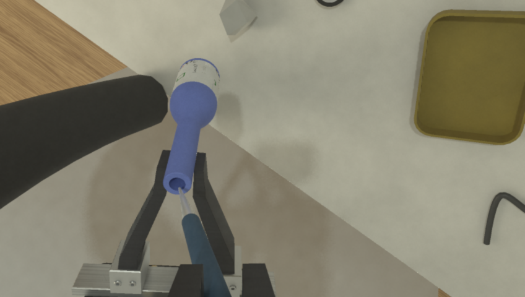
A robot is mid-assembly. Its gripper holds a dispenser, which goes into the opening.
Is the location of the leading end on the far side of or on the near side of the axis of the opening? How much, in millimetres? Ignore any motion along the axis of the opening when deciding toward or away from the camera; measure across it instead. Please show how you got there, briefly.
Leading end at (179, 188), opening at (177, 184)
Gap along the axis ≈ 4.0 mm
Pushed straight in, it lands at (180, 182)
Its miss has a component of 1.9 px to the near side
Scale that way ≈ 1.67 px/mm
Offset = 1.9 / 1.67 = 1.1 mm
Final answer: 1.1 mm to the near side
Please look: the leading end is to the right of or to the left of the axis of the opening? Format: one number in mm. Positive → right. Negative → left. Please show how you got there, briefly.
Leading end at (179, 188), opening at (177, 184)
Gap along the axis ≈ 4.0 mm
Pushed straight in, it lands at (180, 182)
Its miss has a component of 3.0 px right
Scale that way ≈ 2.15 px/mm
Offset = 3.0 / 2.15 = 1.4 mm
Final answer: 1.4
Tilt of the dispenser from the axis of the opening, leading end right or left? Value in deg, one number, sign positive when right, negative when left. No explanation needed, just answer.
-6
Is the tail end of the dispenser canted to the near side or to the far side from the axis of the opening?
Near side
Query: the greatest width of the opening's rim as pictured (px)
17
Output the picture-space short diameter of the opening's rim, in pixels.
13
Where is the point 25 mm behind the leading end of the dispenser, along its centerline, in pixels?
(183, 201)
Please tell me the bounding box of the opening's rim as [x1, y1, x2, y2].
[168, 177, 185, 190]
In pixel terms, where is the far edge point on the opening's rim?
(176, 190)
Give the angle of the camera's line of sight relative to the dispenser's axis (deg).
13
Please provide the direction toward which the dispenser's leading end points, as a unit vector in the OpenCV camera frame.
[-0.26, -0.12, 0.96]
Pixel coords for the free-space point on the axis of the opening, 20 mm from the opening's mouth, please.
(171, 212)
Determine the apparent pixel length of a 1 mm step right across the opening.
2.2
